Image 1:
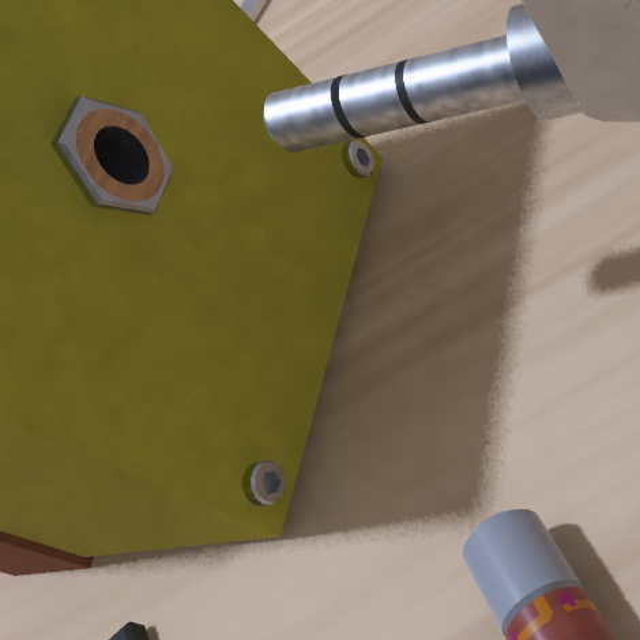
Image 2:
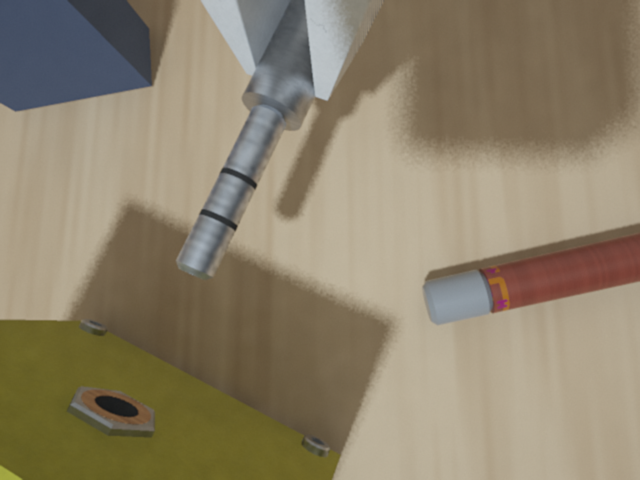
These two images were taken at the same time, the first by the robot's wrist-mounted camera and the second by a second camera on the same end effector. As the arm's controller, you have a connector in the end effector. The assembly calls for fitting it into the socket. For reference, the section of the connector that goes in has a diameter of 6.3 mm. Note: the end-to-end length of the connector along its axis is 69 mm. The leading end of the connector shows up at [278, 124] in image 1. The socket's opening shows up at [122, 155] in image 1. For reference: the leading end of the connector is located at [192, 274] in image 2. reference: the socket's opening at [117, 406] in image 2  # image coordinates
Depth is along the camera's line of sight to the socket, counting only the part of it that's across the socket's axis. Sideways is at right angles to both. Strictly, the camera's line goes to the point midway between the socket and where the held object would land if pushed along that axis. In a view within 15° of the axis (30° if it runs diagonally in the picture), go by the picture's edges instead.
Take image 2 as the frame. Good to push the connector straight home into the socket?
Not yet. Tilt the connector's tail end 4.7° toward the viewer, pivoting on its leading end. Shift the connector 1.5 mm to the left and 0.6 mm toward the viewer. Then guide it straight in.
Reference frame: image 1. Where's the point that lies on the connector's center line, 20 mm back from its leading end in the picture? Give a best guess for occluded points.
[442, 85]
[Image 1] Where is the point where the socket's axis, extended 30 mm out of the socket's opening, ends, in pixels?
[330, 91]
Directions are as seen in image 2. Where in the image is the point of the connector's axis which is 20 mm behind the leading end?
[246, 164]
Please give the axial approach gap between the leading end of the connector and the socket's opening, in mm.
22.3
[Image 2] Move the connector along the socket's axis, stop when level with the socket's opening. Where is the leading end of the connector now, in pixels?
[127, 408]
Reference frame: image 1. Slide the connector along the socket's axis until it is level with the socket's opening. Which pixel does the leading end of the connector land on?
[128, 169]
